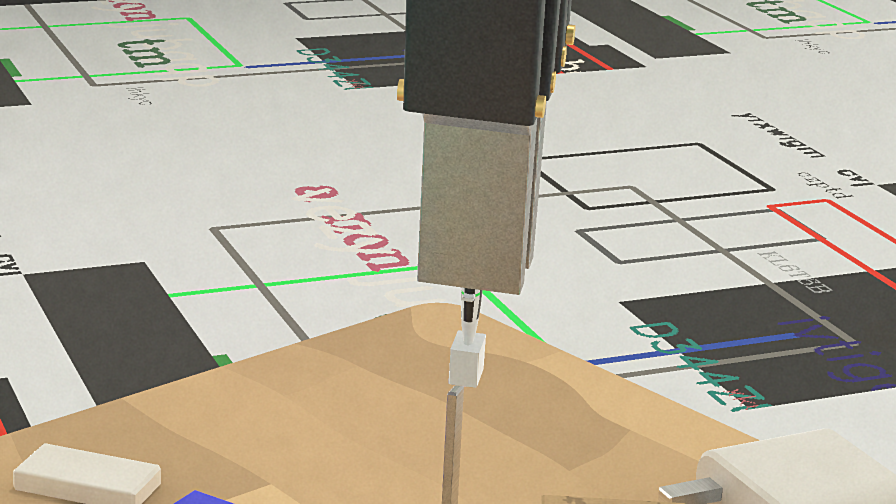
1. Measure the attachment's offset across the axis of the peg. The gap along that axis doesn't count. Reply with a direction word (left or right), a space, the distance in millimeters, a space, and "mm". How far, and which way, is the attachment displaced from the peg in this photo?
right 2.2 mm
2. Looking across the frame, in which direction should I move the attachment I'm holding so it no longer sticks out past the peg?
To the left.
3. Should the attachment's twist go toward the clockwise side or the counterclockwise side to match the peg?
clockwise
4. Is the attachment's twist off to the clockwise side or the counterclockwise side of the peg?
counterclockwise
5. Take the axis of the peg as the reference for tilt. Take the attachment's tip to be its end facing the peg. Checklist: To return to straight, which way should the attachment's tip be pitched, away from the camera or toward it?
The tip should be pitched 4° toward the camera.
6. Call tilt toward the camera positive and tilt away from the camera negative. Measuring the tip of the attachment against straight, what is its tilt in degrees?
-4°
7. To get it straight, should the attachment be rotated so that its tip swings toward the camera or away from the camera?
Toward the camera
